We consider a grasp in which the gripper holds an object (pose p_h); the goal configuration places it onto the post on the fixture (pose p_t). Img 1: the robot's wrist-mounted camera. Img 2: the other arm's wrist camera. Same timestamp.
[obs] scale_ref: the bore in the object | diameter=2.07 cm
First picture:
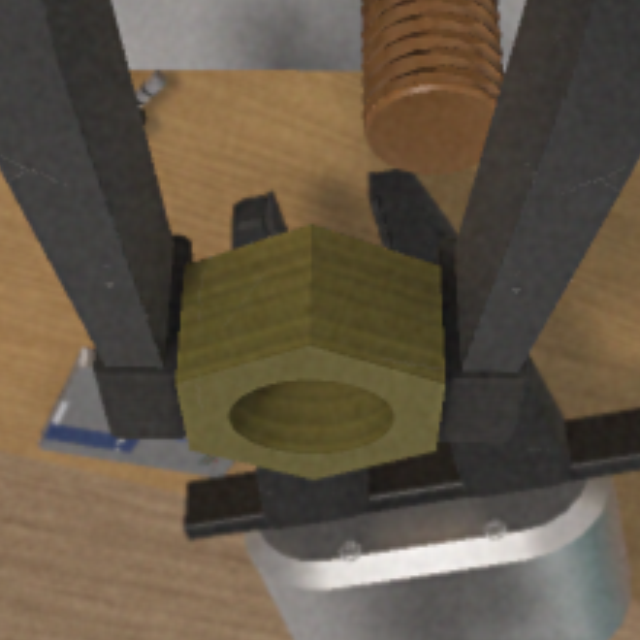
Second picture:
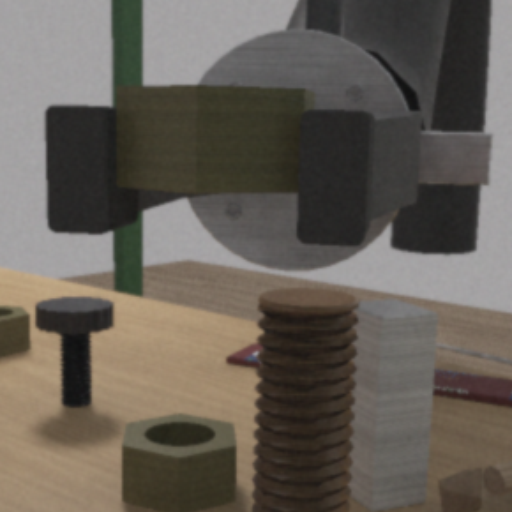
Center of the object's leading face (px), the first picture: (313, 302)
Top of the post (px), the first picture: (435, 134)
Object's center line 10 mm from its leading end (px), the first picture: (312, 369)
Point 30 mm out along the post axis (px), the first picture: (444, 327)
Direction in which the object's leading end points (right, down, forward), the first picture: [0.00, -0.84, 0.54]
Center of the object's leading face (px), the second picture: (218, 186)
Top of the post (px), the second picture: (308, 296)
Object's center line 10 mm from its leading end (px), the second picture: (219, 129)
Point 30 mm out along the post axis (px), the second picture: (314, 137)
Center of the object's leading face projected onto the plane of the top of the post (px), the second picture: (216, 301)
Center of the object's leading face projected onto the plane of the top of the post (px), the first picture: (315, 172)
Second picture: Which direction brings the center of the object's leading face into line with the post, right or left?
Right
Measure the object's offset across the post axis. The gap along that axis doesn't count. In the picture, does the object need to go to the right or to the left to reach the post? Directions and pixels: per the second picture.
It needs to go to the right.
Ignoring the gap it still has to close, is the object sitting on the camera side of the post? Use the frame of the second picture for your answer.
Yes
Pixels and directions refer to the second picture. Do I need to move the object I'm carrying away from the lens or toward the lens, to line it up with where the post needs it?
I need to move it away from the lens.
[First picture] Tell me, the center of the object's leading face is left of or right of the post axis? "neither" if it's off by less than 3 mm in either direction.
Left
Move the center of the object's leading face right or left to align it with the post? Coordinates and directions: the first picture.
Right
